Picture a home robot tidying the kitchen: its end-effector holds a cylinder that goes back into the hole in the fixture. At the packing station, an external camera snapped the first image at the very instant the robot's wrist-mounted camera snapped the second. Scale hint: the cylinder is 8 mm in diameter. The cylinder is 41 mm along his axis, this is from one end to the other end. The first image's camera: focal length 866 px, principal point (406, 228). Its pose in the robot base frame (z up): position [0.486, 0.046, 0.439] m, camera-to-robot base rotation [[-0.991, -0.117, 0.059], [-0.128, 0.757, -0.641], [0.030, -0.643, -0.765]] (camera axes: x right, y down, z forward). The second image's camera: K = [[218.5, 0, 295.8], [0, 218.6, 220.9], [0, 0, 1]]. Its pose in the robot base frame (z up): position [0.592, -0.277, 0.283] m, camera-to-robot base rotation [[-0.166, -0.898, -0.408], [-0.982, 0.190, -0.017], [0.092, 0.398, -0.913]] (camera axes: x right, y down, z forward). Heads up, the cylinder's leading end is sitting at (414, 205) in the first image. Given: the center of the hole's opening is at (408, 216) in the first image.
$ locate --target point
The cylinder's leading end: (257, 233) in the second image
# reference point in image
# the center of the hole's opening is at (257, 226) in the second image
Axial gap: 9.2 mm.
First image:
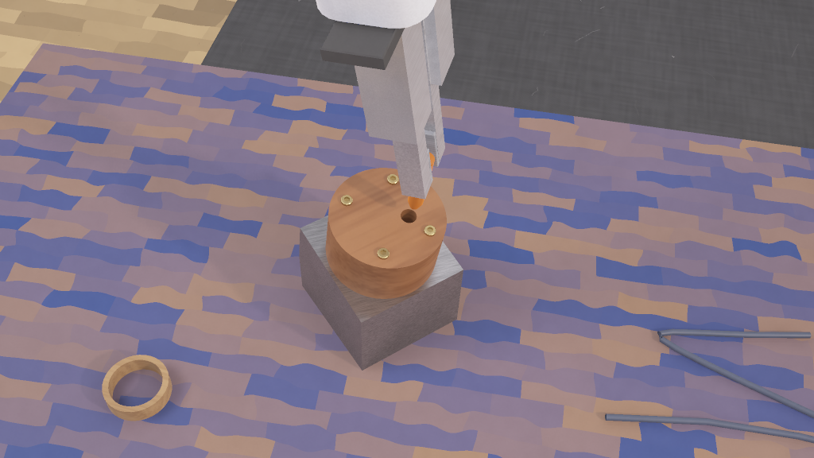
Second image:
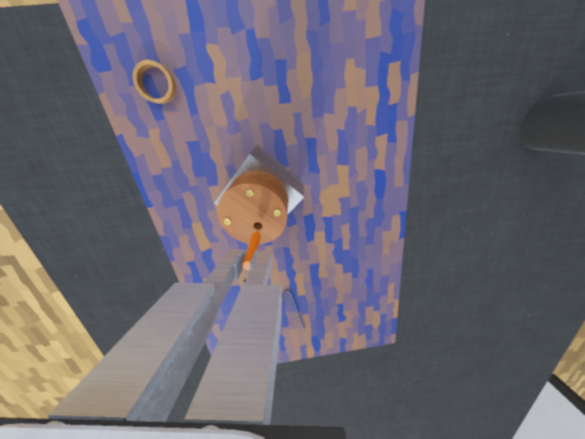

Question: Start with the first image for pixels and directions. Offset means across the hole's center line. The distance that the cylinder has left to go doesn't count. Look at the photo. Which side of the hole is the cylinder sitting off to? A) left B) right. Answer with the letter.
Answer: B
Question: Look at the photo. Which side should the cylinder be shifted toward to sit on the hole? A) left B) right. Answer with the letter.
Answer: A
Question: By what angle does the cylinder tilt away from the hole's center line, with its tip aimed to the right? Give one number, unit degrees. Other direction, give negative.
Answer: -1
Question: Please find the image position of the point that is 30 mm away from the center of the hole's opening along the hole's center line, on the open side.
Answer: (416, 183)
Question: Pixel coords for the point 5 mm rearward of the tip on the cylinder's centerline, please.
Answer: (415, 200)
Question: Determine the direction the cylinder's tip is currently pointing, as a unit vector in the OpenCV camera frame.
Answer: [-0.13, 0.52, 0.84]
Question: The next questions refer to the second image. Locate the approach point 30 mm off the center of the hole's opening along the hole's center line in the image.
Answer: (251, 246)
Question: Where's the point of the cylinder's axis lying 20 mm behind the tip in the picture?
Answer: (253, 247)
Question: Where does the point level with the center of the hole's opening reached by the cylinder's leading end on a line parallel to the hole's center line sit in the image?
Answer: (259, 227)
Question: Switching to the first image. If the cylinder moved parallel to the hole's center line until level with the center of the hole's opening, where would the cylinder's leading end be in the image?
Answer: (411, 215)
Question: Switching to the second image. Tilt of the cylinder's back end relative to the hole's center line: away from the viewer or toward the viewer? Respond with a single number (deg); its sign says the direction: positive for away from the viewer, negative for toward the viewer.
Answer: 0
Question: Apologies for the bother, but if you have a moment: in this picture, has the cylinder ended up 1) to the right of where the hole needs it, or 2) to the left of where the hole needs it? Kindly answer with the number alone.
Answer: 1
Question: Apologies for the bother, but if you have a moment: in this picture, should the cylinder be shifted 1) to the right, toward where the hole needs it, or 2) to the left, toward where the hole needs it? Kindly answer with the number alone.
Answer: 2
